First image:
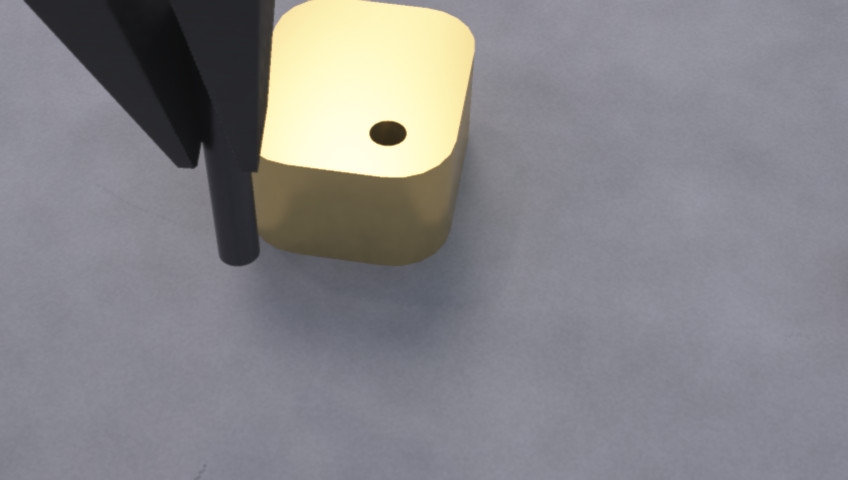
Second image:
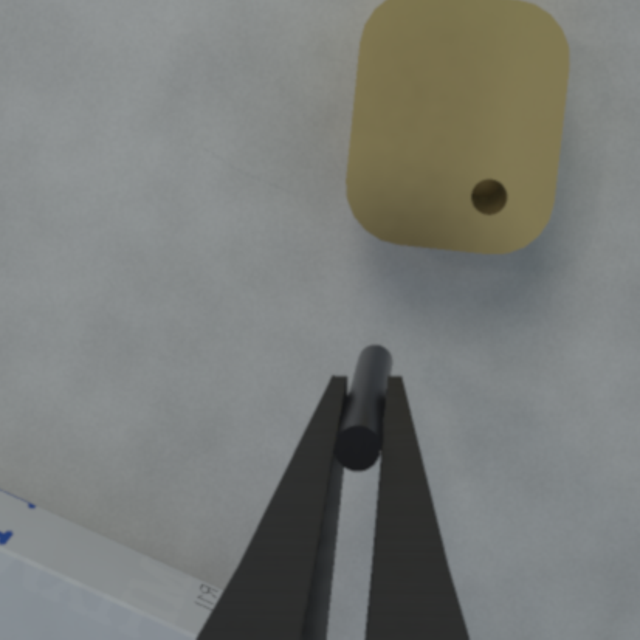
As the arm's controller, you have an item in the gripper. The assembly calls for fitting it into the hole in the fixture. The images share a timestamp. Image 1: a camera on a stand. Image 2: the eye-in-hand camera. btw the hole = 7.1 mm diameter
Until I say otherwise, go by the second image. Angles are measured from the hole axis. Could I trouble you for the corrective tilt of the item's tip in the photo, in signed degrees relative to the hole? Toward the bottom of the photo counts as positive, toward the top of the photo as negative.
-4°
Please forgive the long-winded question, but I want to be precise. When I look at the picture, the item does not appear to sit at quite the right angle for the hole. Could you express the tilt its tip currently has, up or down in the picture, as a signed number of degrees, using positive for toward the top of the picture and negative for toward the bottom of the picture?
-4°
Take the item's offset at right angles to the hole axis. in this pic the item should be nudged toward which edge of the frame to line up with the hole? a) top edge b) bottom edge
a
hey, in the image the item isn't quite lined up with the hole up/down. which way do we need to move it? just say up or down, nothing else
up
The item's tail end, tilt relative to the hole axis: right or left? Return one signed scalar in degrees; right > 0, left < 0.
0
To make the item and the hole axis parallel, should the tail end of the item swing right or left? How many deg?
0 deg
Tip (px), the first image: [239, 251]
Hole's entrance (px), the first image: [387, 133]
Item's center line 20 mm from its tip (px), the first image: [227, 159]
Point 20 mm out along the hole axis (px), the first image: [387, 48]
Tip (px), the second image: [375, 362]
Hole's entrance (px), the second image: [489, 197]
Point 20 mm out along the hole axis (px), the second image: [496, 216]
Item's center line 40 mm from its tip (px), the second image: [361, 428]
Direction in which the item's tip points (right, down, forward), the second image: [0.00, 0.02, 1.00]
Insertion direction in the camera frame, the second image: [0.00, -0.06, 1.00]
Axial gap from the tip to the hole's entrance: 1.7 mm
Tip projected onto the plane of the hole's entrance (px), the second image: [375, 359]
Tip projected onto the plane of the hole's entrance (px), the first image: [240, 258]
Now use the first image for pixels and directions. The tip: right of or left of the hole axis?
Left
